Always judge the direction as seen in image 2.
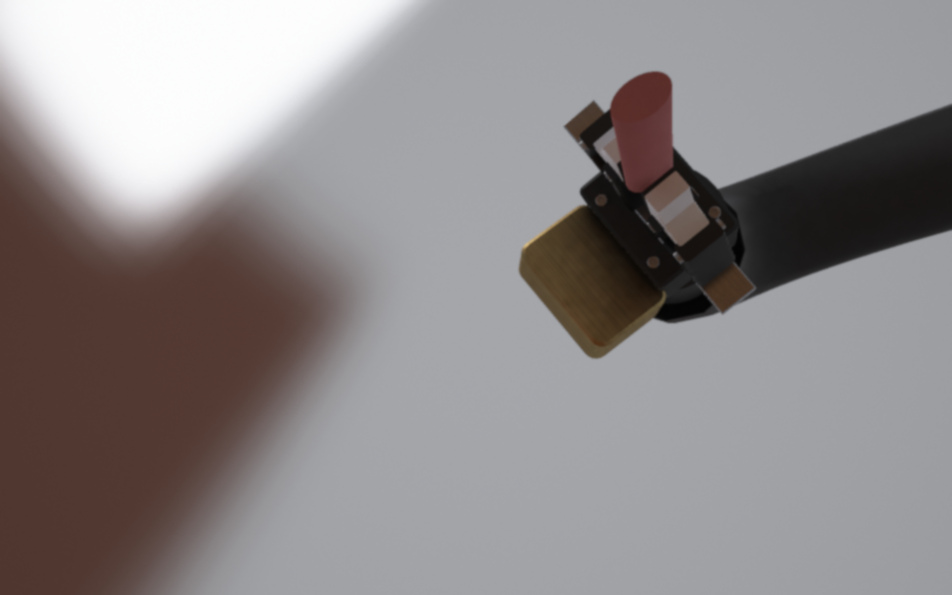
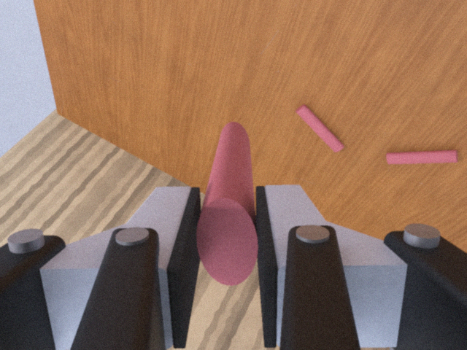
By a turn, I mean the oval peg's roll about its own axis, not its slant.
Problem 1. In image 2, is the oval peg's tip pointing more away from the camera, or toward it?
Away
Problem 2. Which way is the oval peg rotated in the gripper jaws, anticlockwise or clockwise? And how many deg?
5° anticlockwise
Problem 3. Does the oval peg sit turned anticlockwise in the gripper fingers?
Yes
